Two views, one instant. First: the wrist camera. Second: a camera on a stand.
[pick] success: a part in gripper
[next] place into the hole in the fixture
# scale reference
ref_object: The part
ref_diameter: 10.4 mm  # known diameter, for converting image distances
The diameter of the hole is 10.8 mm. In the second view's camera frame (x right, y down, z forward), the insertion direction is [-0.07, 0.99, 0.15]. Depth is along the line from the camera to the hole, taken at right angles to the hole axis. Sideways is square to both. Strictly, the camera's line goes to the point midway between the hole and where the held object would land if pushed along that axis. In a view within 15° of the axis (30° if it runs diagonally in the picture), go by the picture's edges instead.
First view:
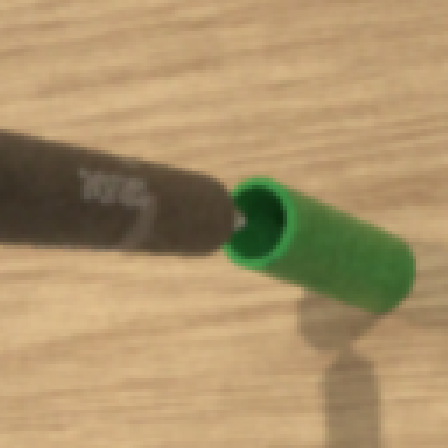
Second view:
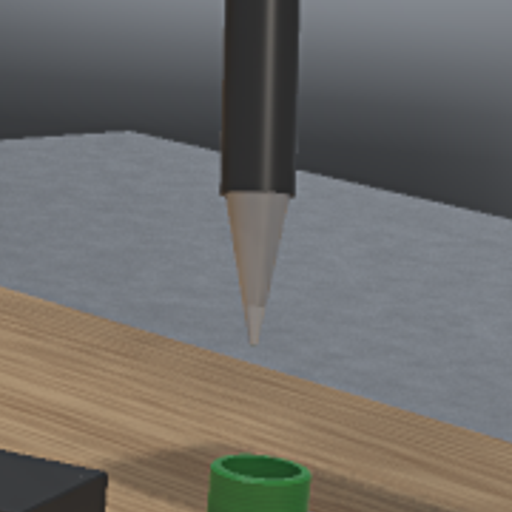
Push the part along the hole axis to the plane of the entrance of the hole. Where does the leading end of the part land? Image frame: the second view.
(244, 452)
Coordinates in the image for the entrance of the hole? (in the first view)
(255, 222)
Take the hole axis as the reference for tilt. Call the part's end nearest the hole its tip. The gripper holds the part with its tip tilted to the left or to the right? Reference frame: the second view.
The tip is tilted to the right.
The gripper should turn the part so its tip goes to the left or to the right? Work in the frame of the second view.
So the tip goes to the left.
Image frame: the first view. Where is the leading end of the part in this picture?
(240, 221)
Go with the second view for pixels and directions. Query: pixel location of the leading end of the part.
(253, 344)
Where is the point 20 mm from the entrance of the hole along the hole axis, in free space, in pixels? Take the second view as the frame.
(274, 322)
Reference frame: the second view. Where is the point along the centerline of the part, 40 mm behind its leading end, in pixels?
(260, 54)
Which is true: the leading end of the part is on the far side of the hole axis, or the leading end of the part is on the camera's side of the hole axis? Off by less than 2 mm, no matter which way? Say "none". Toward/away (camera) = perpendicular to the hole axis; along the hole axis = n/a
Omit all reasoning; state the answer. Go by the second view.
far side
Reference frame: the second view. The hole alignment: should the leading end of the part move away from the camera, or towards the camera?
towards
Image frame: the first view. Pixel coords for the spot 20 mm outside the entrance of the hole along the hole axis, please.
(183, 194)
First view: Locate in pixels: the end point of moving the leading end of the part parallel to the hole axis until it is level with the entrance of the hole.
(292, 241)
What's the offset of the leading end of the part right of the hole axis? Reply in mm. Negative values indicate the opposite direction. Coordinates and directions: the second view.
-2.5
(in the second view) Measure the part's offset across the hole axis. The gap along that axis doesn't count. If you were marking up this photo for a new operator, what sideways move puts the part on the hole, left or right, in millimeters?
Right, 2.5 mm
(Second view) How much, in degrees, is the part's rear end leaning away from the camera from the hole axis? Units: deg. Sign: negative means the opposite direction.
17
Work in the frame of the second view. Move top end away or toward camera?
toward
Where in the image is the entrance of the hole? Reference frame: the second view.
(261, 467)
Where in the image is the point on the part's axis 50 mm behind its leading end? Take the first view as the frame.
(118, 204)
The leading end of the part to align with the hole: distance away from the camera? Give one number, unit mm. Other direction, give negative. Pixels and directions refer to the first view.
7.1
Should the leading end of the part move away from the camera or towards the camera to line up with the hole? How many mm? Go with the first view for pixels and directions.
away, 7.1 mm
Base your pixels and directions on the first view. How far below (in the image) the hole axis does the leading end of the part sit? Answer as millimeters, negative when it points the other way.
0.5
